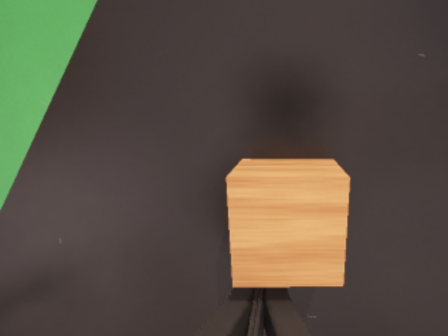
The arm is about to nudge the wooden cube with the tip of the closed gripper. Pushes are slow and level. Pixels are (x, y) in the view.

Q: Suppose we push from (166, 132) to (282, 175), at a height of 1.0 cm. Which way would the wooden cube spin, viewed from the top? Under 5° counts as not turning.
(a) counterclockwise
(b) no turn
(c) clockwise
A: c
